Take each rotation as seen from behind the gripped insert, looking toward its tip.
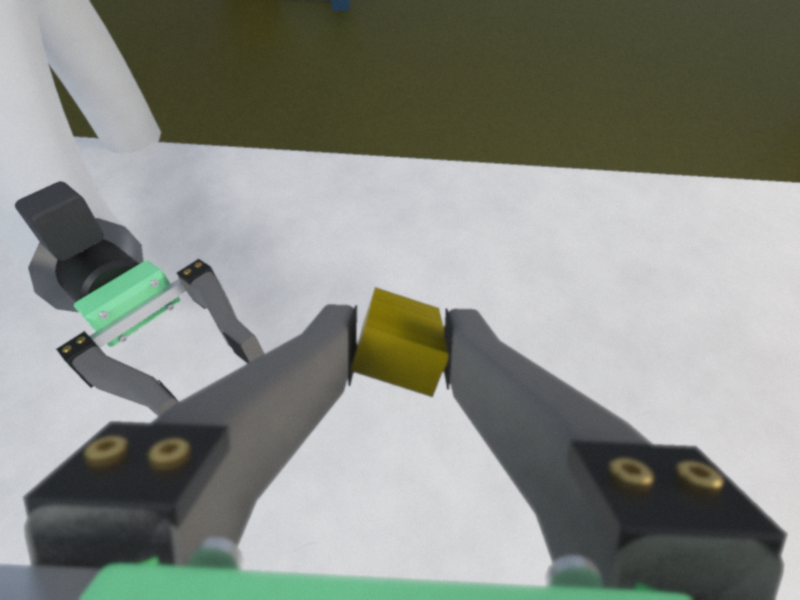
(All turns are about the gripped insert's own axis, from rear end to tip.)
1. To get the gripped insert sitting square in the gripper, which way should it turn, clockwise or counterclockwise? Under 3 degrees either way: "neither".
counterclockwise
